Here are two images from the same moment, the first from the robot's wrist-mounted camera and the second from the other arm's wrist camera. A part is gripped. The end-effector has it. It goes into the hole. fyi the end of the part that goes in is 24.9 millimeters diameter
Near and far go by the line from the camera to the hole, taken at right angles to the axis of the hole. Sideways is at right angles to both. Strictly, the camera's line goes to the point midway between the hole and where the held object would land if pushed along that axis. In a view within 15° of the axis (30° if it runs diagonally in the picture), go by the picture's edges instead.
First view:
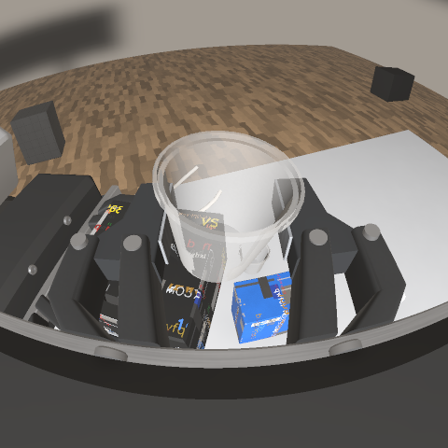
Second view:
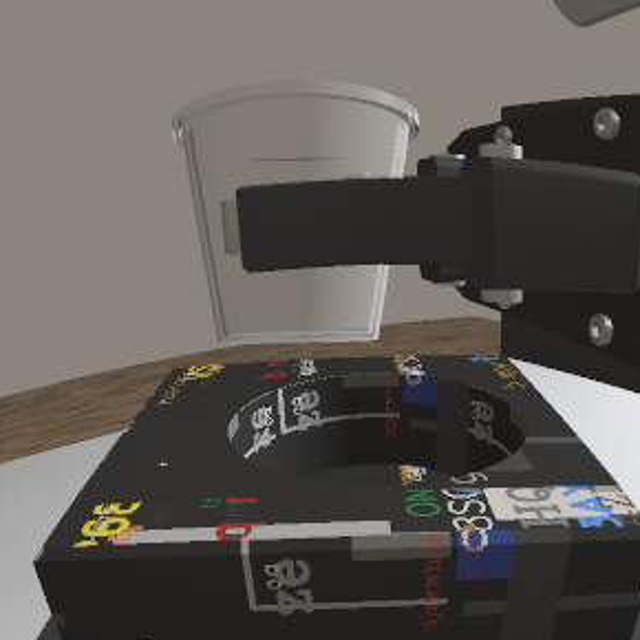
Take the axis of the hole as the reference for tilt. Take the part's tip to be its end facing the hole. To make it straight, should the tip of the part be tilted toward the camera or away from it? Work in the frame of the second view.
The tip should be tilted 11° away from the camera.

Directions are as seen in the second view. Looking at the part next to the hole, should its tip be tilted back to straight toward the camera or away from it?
Its tip should be tilted back away from the camera.

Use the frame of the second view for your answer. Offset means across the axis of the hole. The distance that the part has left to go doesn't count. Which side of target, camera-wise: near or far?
Far.

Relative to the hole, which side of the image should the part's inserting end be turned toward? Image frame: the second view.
Right

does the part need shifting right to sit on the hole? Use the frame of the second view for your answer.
yes
